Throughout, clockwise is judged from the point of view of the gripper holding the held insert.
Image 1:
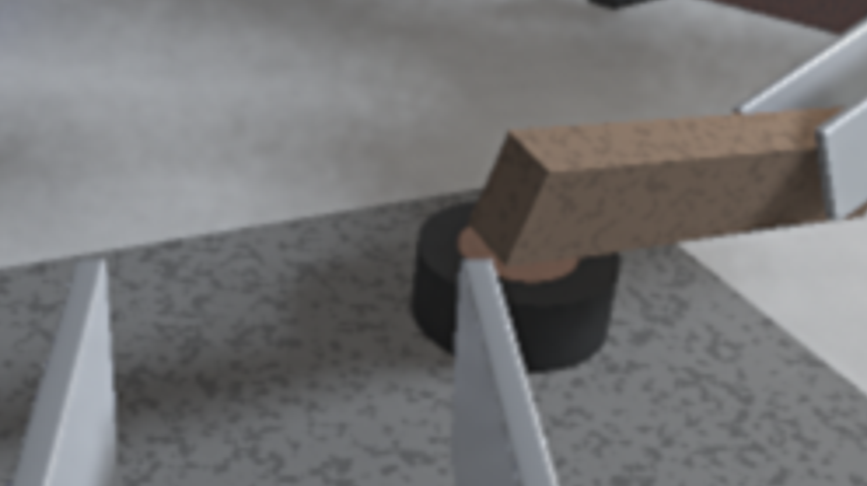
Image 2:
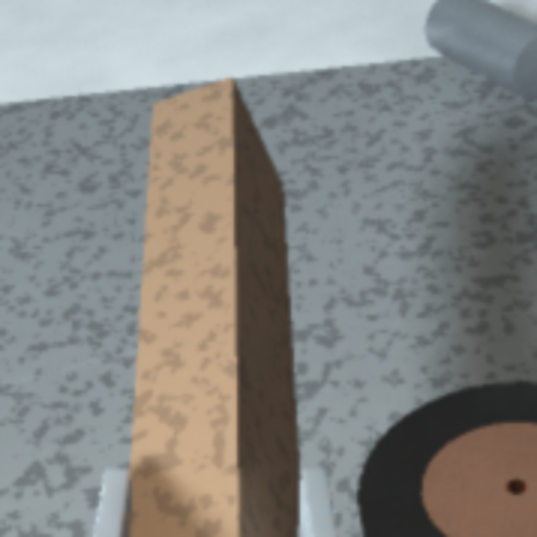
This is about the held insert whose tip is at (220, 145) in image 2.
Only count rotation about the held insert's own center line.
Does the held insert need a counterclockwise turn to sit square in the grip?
No
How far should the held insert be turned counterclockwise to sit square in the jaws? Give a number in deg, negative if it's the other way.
-22
